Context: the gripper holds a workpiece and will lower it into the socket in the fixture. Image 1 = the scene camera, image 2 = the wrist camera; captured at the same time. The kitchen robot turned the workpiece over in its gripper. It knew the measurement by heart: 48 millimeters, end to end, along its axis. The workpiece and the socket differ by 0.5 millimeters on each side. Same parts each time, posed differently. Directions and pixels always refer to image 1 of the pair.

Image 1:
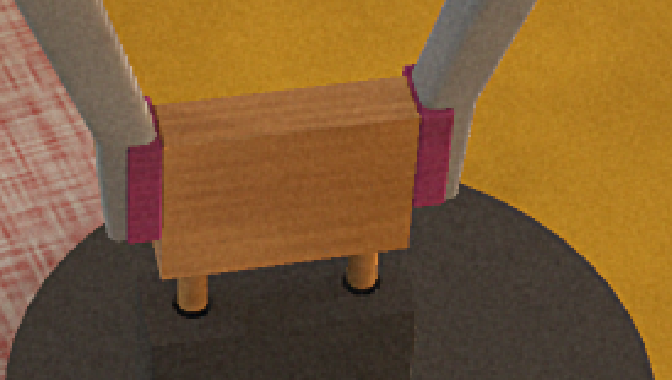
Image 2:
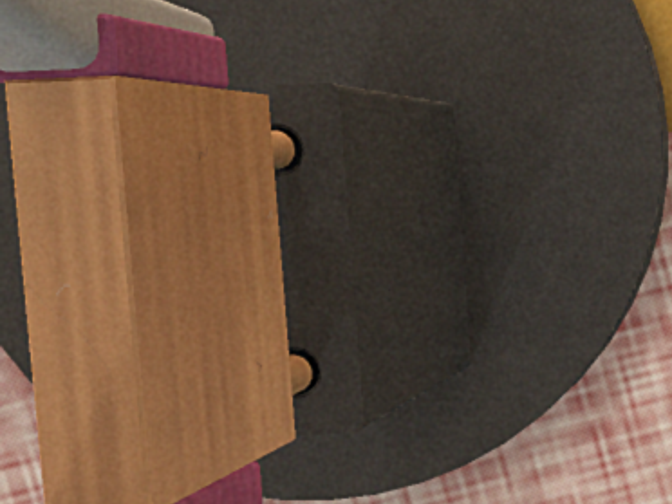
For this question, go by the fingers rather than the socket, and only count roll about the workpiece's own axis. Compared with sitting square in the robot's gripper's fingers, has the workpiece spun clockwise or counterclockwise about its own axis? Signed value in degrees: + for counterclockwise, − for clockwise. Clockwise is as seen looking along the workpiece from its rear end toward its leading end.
0.0

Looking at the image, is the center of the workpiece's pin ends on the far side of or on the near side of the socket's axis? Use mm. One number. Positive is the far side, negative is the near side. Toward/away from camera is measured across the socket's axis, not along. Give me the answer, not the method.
0

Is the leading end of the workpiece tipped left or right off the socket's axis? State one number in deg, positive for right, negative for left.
0.0

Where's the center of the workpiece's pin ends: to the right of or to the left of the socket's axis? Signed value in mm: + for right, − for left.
0

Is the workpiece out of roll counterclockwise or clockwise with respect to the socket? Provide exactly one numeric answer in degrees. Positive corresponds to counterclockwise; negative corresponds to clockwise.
0.0
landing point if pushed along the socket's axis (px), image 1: (277, 292)
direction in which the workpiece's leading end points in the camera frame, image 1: [-0.08, 0.73, 0.68]

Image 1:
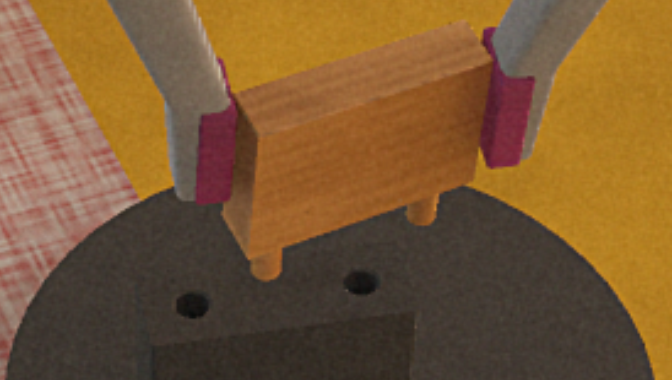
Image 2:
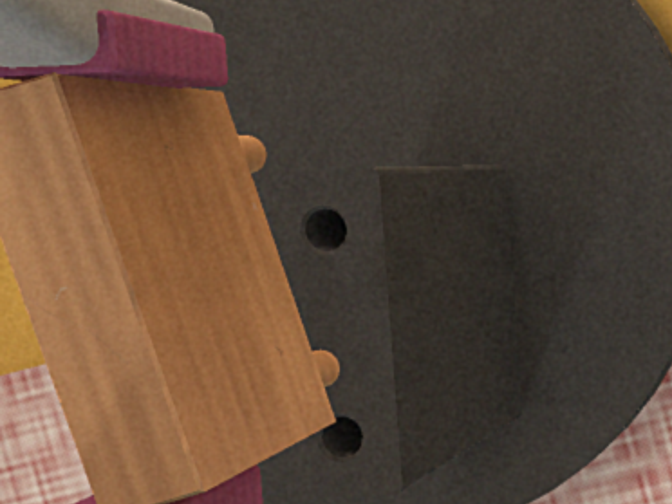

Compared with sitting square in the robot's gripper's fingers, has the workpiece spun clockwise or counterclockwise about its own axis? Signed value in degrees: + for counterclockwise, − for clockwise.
14.2

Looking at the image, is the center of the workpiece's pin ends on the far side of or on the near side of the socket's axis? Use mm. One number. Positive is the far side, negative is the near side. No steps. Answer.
3

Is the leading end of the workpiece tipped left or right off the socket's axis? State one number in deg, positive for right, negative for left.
-1.6

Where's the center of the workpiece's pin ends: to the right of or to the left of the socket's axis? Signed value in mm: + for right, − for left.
12

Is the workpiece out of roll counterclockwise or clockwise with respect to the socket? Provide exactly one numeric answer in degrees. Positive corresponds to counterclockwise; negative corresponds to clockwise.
14.2
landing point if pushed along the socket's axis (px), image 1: (340, 283)
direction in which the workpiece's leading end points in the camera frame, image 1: [-0.11, 0.66, 0.75]
